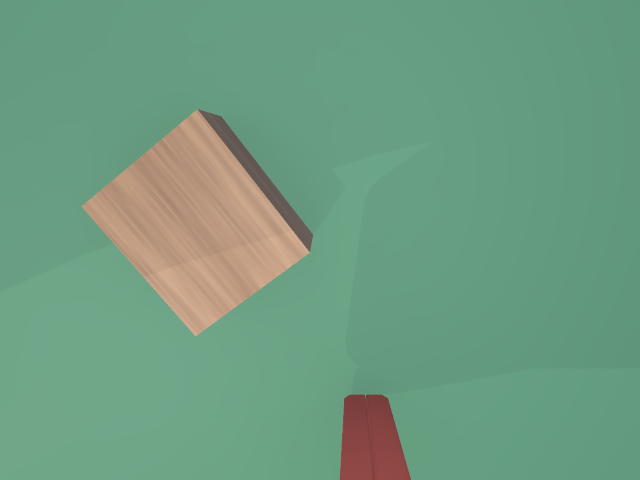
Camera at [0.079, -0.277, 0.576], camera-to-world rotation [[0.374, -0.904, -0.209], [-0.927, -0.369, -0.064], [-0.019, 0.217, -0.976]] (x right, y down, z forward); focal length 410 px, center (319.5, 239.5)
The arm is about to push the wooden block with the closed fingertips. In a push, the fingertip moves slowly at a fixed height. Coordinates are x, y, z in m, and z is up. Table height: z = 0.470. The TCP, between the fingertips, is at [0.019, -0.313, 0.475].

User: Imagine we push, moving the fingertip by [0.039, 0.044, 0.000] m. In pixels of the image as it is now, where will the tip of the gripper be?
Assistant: [264, 213]

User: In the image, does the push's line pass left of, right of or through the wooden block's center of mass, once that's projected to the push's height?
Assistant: Right of it

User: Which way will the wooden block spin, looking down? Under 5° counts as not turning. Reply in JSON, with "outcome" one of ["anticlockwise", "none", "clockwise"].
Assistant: {"outcome": "anticlockwise"}
